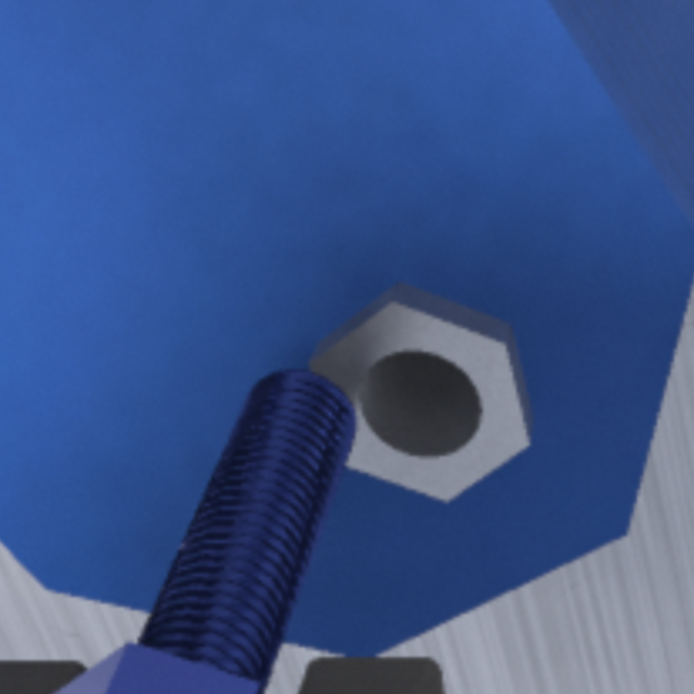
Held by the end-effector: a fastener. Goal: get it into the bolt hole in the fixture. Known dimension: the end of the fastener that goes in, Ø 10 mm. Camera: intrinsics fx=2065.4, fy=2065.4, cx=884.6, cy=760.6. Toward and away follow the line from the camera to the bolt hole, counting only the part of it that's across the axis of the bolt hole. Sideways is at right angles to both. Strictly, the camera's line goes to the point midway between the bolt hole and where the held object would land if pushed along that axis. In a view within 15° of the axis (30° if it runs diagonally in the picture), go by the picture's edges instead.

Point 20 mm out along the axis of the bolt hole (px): [383, 524]
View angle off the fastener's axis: 33 deg
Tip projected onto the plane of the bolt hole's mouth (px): [312, 391]
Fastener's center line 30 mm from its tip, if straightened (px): [224, 610]
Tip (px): [302, 416]
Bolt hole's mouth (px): [420, 405]
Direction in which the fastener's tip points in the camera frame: [-0.02, -0.63, 0.78]
